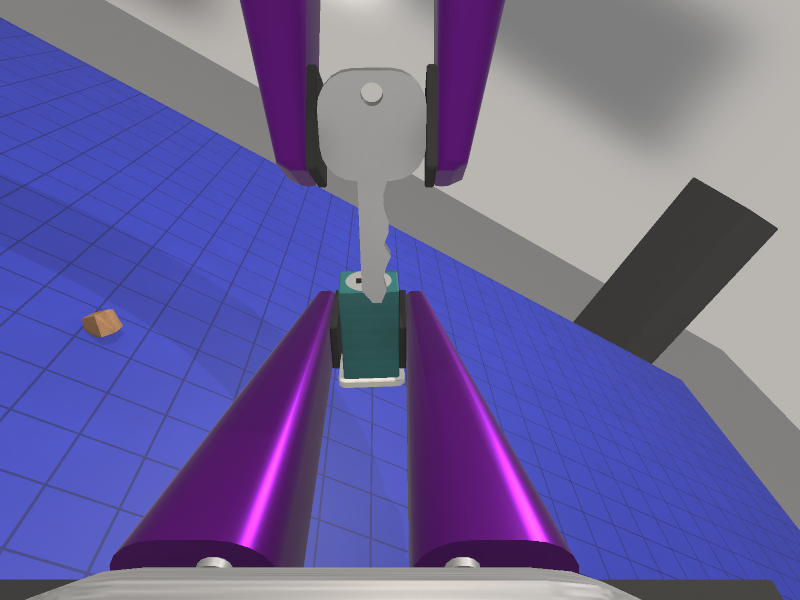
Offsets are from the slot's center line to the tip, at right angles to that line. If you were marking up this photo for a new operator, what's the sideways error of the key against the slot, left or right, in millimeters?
Right, 1.9 mm

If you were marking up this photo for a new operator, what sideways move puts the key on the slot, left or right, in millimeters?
Left, 1.9 mm

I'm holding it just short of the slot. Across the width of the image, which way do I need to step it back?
To the left.

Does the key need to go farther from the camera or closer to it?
Farther from the camera, by 28.0 mm.

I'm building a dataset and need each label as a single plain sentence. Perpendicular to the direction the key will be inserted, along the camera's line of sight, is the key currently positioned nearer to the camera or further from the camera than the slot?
It is positioned nearer to the camera.
